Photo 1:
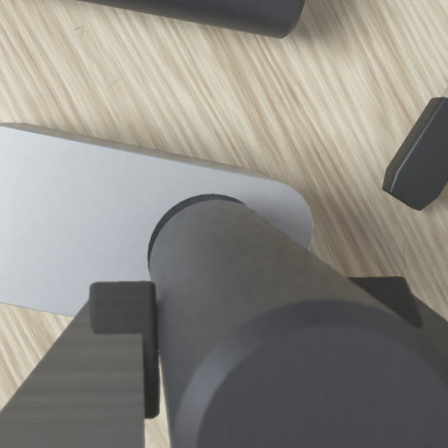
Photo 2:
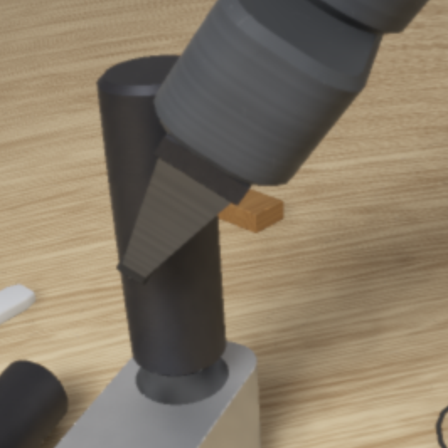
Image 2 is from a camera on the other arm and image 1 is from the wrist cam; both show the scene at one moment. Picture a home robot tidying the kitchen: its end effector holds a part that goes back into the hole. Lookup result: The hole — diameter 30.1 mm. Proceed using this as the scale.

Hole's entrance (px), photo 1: [211, 257]
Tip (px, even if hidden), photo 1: [216, 265]
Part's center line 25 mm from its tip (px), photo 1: [231, 292]
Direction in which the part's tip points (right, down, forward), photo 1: [-0.02, -0.02, 1.00]
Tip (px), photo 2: [179, 351]
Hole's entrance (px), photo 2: [182, 375]
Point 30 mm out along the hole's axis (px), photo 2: [173, 296]
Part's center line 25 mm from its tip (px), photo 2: [172, 284]
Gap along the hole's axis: 9.3 mm
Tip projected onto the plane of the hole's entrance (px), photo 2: [182, 375]
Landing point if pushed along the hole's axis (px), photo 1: [211, 257]
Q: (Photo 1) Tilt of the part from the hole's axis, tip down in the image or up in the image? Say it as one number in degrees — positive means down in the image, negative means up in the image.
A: 0
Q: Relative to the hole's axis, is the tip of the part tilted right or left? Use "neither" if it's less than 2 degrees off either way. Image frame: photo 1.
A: neither
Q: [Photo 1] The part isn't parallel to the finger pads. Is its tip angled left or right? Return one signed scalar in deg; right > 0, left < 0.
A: 0
